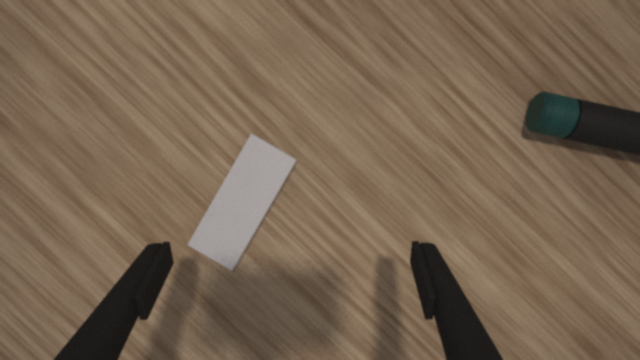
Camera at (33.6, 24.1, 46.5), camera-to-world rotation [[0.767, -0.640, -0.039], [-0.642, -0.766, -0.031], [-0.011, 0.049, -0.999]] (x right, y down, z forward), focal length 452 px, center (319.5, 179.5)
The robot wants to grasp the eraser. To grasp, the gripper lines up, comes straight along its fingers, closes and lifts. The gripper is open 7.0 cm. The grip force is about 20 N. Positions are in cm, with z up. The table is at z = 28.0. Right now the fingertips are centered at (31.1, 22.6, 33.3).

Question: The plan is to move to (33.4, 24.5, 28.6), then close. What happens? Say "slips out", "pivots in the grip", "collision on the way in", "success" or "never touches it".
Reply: slips out

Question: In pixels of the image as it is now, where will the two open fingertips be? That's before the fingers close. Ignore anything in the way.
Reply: (226, 153) and (403, 152)

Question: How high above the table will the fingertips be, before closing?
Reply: 0.6 cm

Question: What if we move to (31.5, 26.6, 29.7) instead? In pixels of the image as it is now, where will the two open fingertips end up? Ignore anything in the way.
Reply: (144, 142) and (332, 141)

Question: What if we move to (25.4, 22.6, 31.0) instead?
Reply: (71, 341) and (271, 341)
